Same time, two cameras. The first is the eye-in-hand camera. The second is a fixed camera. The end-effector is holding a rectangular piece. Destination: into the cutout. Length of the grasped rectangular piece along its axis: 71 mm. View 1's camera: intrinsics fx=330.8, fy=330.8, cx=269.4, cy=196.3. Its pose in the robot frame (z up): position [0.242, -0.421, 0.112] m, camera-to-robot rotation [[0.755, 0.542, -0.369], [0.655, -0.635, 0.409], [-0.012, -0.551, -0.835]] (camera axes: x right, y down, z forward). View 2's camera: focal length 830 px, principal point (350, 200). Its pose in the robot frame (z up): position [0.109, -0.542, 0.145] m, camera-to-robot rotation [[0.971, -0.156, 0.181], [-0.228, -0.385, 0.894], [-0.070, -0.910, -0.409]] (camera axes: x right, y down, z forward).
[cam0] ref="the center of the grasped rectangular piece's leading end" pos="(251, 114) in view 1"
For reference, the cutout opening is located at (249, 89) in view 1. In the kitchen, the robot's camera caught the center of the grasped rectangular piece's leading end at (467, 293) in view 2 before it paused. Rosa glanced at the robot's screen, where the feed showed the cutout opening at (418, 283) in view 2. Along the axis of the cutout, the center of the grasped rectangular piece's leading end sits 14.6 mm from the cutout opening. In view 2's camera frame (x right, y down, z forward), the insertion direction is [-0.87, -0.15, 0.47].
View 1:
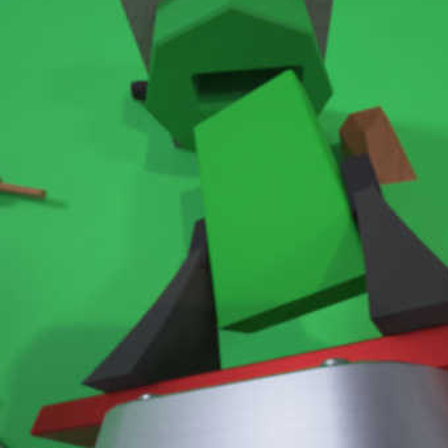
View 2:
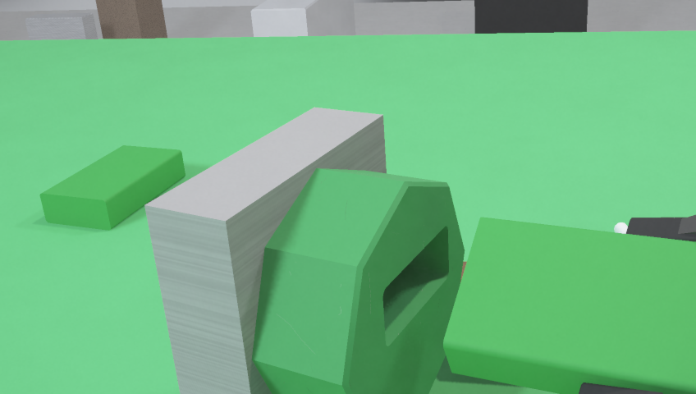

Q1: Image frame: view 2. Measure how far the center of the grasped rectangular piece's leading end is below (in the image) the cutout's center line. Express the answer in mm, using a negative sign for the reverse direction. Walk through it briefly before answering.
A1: Tip at (467, 293), cutout at (418, 283)
Gap along the axis ≈ 14.6 mm
Pushed straight in, it lands at (418, 282)
Its miss has a component of 0.1 px toward the top of the picture
Scale that way ≈ 3.58 px/mm
Offset = 0.1 / 3.58 = 0.0 mm
So: 0.0

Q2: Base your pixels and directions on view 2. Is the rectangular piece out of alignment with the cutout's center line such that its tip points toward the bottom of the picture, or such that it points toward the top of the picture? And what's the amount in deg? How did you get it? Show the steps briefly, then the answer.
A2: Tip at (467, 293)
50 mm back along its center line: (662, 323)
If it were straight, that would be at (659, 333)
The difference has a component of 11.0 px toward the top of the picture
At about 4.08 px/mm, that's 11.0 / 4.08 = 2.7 mm
Its back end leans asin(2.7 / 50) = 3° that way, so its tip points toward the bottom of the picture
So: down, 3°

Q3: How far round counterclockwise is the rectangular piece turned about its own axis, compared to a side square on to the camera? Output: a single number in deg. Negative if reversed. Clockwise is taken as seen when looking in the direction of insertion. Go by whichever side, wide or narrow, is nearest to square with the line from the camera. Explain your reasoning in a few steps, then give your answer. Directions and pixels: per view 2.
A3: Across its tip, its midline runs from (447, 360) to (484, 232)
Square to the camera, that would run from (456, 369) to (477, 218)
So it's rolled about 30° clockwise
So: -30

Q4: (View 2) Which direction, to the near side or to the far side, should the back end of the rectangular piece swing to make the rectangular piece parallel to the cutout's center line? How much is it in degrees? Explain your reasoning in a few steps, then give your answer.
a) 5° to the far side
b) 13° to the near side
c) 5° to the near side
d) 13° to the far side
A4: Tip at (467, 293)
50 mm back along its center line: (662, 323)
If it were straight, that would be at (659, 333)
The difference has a component of 2.1 px to the far side
At about 0.5 px/mm, that's 2.1 / 0.5 = 4.2 mm
Its back end leans asin(4.2 / 50) = 5° that way, so its tip points to the near side
So: c

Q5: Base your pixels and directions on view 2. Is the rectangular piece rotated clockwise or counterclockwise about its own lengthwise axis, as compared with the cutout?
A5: counterclockwise
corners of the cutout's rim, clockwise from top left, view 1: (189, 73), (304, 64), (300, 102), (199, 111)
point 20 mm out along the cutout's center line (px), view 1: (253, 125)
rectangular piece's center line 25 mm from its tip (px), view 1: (265, 166)
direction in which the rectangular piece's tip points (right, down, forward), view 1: [-0.21, -0.81, 0.54]
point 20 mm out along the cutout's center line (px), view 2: (486, 297)
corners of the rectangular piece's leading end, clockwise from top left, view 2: (481, 214), (488, 249), (452, 375), (442, 344)
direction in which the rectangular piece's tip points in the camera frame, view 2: [-0.91, -0.11, 0.39]
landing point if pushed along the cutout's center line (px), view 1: (248, 88)
